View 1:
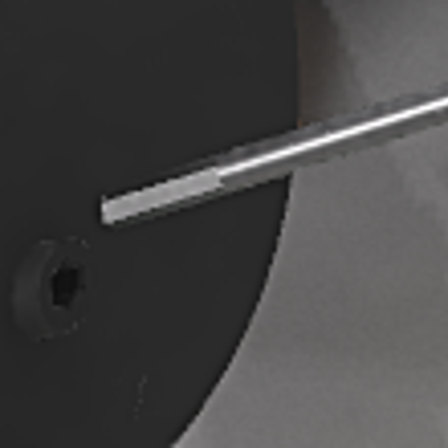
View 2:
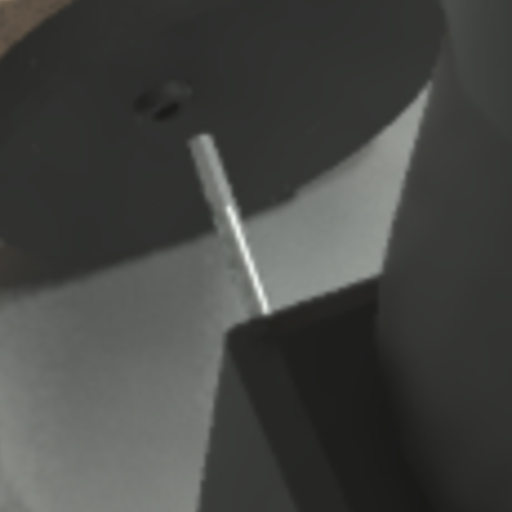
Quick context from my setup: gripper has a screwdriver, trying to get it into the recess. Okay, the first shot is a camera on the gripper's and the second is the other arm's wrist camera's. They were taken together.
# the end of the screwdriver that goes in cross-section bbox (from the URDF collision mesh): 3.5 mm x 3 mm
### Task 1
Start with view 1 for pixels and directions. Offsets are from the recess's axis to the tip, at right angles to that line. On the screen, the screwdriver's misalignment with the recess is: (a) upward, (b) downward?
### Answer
(a) upward
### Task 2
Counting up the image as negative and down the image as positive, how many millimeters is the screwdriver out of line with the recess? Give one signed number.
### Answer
-5.5 mm
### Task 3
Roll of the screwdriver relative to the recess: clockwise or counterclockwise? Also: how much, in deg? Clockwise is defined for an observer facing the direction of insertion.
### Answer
Hard to tell from this view: probably between 7° clockwise and 27° counterclockwise. A closer look or another angle would help.
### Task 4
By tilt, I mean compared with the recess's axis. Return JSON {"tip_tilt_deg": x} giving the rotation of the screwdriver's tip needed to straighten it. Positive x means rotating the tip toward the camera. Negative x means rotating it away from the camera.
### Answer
{"tip_tilt_deg": -11}
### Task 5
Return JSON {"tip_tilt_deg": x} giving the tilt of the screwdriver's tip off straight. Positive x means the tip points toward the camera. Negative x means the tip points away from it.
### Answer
{"tip_tilt_deg": 11}
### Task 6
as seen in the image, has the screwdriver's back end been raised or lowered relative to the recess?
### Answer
it's been raised.
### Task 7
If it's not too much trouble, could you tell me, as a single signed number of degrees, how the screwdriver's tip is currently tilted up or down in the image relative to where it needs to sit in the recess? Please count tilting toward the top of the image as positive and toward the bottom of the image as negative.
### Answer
-9°
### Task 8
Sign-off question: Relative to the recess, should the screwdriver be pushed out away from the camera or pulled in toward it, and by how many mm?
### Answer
In toward the camera, 1.3 mm
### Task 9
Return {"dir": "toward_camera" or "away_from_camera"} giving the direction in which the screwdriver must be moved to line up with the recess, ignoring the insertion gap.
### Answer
{"dir": "toward_camera"}
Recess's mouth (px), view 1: (68, 285)
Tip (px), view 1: (108, 210)
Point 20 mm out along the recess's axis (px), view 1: (288, 248)
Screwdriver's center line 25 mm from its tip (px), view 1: (399, 118)
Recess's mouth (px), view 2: (167, 112)
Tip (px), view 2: (197, 137)
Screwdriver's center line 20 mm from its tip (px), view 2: (250, 283)
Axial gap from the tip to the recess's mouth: 2.5 mm
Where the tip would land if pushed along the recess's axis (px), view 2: (189, 120)
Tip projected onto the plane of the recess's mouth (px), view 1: (81, 214)
